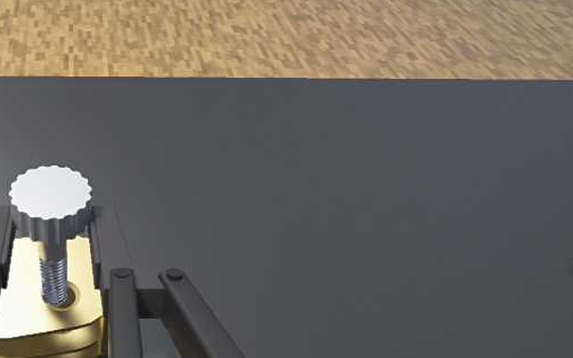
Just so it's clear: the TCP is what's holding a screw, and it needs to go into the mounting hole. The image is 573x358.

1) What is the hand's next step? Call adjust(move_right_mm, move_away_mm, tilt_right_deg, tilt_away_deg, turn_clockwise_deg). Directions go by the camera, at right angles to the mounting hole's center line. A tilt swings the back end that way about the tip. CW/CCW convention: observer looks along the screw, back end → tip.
adjust(3.2, 2.1, 1, -2, 0)
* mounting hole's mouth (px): (61, 294)
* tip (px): (53, 295)
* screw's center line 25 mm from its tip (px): (52, 254)
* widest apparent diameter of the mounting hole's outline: 29 px
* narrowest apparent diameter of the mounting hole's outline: 24 px
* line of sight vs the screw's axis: 38 degrees
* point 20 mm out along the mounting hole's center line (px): (61, 264)
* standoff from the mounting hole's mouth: 2.7 mm
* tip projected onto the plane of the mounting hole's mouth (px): (53, 298)
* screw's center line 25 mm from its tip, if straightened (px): (53, 256)
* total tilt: 2 degrees
